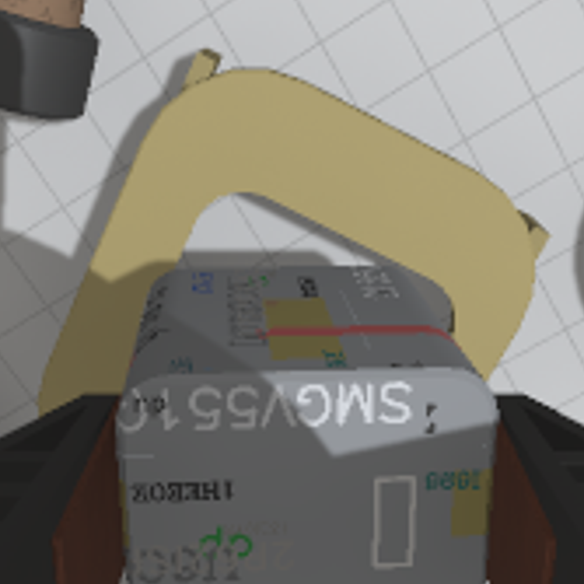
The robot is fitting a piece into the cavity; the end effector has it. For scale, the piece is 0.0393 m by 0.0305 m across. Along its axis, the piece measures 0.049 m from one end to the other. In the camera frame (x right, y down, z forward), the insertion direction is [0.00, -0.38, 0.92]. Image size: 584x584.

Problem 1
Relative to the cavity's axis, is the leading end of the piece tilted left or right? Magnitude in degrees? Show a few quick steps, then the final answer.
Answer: Leading end at (282, 366)
30 mm back along its center line: (297, 442)
If it were straight, that would be at (277, 448)
The difference has a component of 19.7 px right
At about 8.2 px/mm, that's 19.7 / 8.2 = 2.4 mm
Its rear end leans asin(2.4 / 30) = 5° that way, so its leading end points left
Answer: Left, 5°
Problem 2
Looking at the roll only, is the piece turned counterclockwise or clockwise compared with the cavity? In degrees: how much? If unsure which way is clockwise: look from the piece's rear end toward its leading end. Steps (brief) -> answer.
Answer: Across its leading end, its midline runs from (154, 369) to (407, 363)
Matched to the cavity, that would run from (165, 314) to (393, 415)
So it's rolled about 26° counterclockwise
Answer: Counterclockwise, 26°
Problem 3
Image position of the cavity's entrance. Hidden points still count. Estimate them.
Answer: (298, 337)
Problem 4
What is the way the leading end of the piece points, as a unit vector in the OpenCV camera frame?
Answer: [-0.08, -0.36, 0.93]
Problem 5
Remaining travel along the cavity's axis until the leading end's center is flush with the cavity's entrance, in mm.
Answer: 12.5 mm
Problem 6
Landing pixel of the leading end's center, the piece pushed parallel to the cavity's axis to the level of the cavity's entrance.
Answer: (283, 340)
